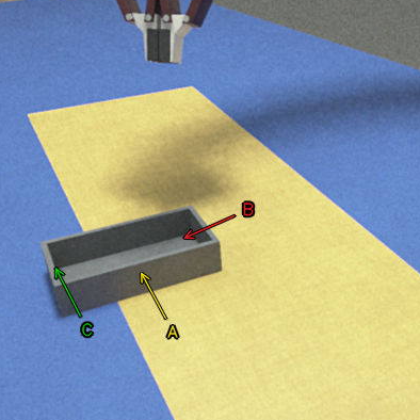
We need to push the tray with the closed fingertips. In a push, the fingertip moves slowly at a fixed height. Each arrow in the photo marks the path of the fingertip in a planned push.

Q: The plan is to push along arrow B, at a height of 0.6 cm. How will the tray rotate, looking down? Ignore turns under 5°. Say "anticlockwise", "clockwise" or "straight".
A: straight
